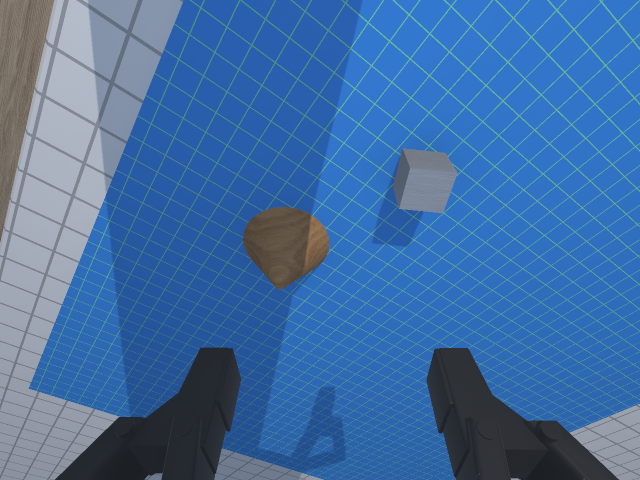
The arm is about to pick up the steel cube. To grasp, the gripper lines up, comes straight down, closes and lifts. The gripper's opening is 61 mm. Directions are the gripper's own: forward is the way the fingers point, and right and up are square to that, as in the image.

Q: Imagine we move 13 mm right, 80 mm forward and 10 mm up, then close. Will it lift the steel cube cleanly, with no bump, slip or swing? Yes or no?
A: No

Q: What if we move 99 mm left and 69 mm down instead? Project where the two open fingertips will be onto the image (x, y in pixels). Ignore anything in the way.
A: [40, 455] and [176, 457]

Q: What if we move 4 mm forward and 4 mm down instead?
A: [241, 360] and [425, 361]

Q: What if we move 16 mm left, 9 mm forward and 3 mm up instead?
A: [193, 335] and [376, 335]

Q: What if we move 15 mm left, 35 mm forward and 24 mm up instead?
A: [204, 237] and [375, 236]

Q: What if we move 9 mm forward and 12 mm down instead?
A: [248, 362] and [418, 362]

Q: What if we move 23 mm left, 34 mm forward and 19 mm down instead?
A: [207, 320] and [350, 320]

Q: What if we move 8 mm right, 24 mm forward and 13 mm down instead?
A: [274, 330] and [431, 331]

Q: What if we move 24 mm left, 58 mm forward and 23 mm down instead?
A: [220, 287] and [345, 287]
